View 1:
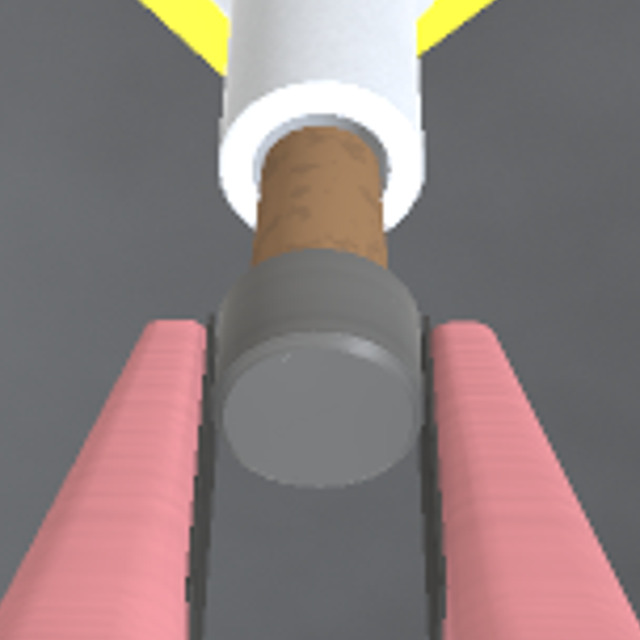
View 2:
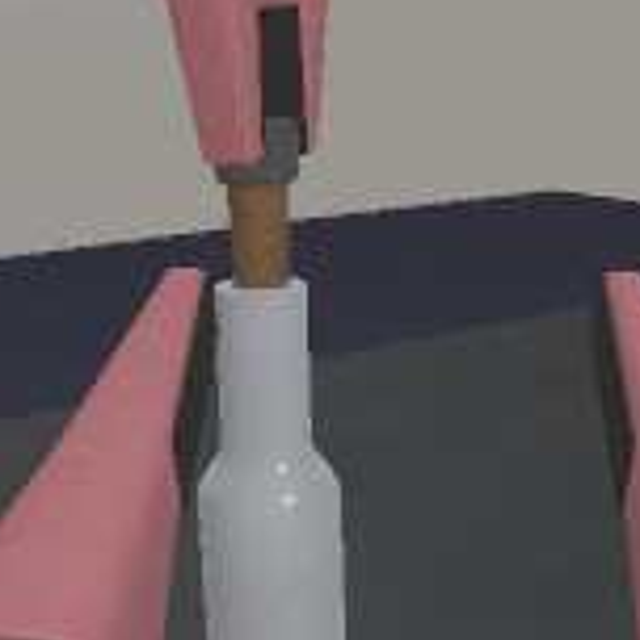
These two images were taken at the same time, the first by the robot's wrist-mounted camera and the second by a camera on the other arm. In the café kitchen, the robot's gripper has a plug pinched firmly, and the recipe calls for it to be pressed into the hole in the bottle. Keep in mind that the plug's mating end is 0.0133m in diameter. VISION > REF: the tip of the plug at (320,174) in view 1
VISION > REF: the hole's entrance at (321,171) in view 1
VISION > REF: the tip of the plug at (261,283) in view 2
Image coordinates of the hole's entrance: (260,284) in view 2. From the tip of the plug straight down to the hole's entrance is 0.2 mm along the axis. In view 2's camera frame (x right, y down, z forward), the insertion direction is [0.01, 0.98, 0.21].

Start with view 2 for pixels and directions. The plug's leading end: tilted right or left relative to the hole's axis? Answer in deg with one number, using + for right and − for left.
0
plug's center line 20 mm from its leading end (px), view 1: (319,299)
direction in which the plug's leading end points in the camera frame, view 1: [0.01, -0.66, 0.75]
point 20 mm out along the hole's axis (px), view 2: (257,196)
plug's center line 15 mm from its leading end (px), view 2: (258,218)
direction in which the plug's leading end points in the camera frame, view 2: [0.02, 0.98, 0.21]
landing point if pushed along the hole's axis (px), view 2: (261,284)
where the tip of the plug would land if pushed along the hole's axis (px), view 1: (320,173)
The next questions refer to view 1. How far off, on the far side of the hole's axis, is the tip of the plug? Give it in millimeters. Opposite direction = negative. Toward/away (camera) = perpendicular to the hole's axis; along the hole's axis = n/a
0.3
